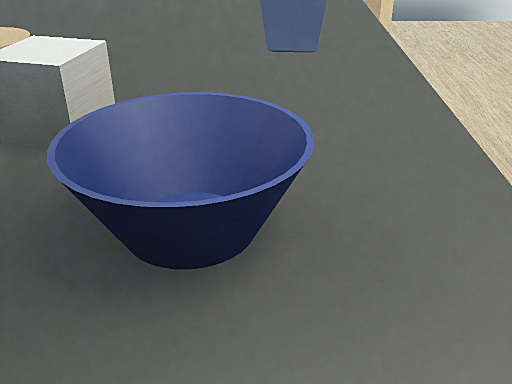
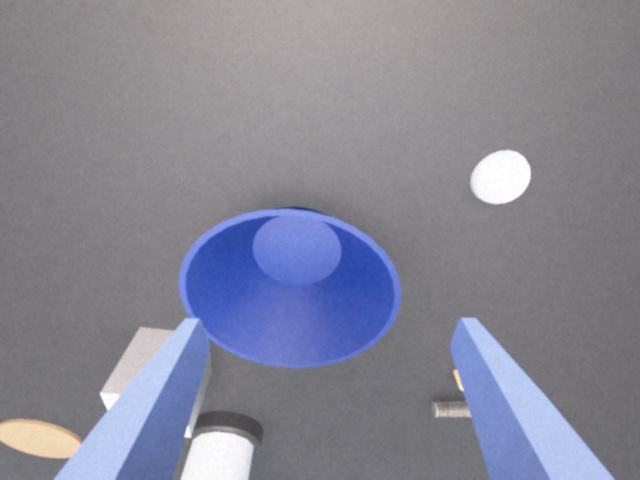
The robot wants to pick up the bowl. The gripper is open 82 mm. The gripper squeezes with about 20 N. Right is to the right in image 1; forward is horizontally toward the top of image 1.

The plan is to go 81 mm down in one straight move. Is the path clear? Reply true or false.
false
